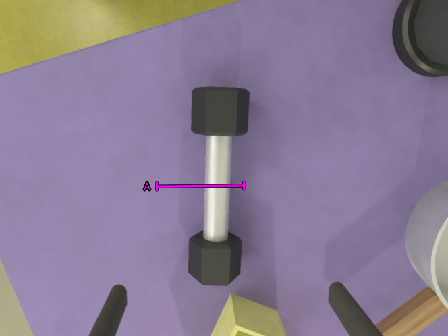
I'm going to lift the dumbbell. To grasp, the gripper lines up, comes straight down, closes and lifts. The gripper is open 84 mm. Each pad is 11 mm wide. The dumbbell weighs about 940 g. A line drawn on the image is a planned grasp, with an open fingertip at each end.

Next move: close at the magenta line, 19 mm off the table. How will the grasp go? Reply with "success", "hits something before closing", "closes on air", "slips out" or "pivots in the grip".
success
